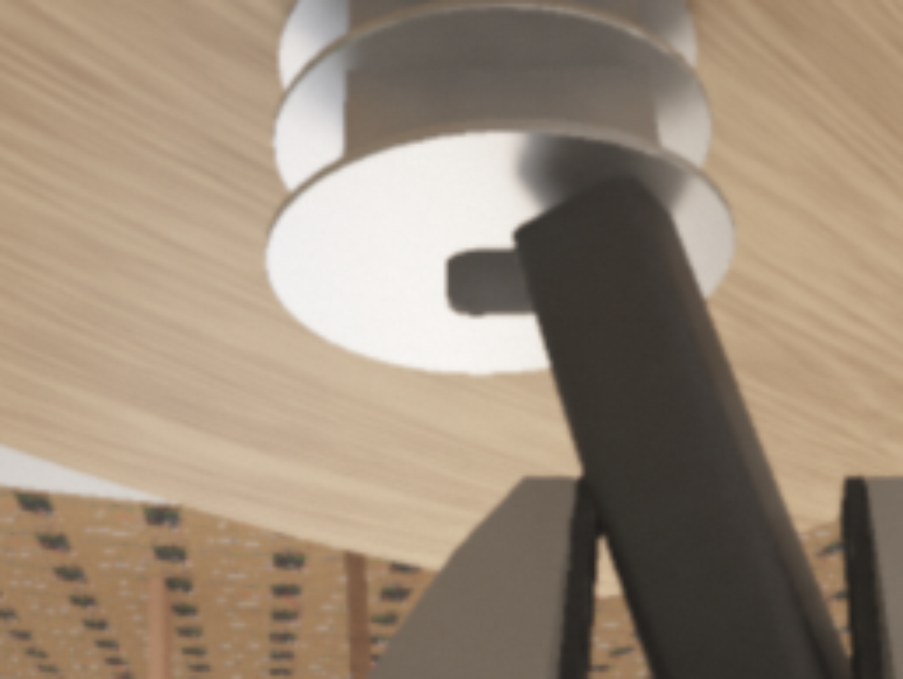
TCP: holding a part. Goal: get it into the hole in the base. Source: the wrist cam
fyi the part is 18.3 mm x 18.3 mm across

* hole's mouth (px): (516, 283)
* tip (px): (594, 228)
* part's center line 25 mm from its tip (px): (653, 400)
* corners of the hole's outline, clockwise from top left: (443, 248), (593, 243), (582, 313), (446, 318)
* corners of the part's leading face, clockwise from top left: (500, 232), (629, 169), (681, 224), (562, 281)
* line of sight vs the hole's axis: 61°
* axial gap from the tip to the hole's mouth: 2.4 mm
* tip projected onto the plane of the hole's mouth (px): (592, 213)
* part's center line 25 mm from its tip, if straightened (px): (618, 405)
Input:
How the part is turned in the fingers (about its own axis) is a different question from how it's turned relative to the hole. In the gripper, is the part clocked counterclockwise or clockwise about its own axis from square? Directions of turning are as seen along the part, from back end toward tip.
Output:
counterclockwise
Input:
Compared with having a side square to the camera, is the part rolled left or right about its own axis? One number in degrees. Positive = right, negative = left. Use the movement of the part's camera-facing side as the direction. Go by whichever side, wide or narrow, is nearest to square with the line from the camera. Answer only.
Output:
-15
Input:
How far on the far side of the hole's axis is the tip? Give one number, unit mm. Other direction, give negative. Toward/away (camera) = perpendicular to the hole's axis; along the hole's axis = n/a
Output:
-16.6
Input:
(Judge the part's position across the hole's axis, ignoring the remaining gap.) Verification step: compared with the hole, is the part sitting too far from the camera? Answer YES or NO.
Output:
NO
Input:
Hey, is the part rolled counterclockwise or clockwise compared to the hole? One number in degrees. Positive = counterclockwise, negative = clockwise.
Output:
30
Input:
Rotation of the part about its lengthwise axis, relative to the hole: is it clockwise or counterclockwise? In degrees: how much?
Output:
30° counterclockwise
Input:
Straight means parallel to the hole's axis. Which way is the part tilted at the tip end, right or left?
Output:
Left
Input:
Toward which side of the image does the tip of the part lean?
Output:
Left
